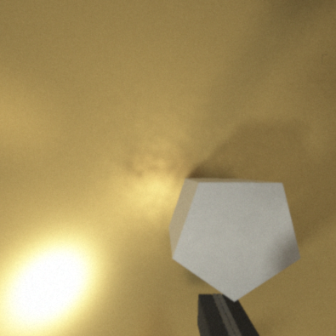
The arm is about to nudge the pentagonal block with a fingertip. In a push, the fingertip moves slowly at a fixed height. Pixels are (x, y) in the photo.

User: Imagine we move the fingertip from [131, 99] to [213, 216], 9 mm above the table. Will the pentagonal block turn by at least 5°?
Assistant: No
